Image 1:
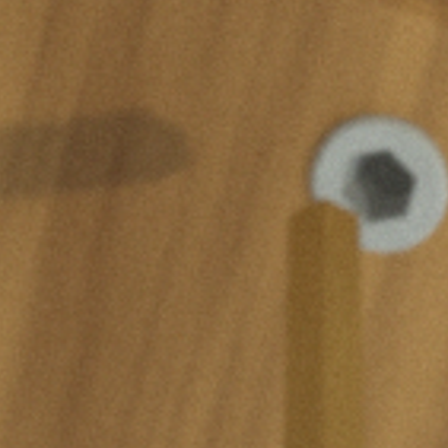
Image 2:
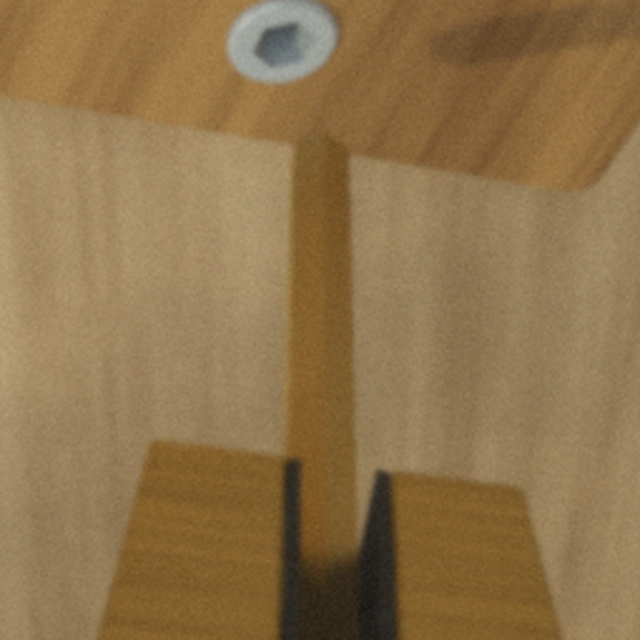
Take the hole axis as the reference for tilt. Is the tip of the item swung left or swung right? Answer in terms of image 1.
It's swung left.

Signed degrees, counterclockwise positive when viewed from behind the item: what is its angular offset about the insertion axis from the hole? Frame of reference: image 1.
+13

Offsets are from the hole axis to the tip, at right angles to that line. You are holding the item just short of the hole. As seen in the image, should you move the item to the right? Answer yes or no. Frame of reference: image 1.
Yes

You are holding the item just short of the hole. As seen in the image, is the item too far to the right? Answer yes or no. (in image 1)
No

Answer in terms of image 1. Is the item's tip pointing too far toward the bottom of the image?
No

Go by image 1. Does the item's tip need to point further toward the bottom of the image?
Yes

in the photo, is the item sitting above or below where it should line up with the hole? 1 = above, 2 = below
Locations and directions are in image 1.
1

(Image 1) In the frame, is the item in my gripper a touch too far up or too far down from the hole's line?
up

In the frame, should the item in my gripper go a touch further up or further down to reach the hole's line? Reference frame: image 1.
down
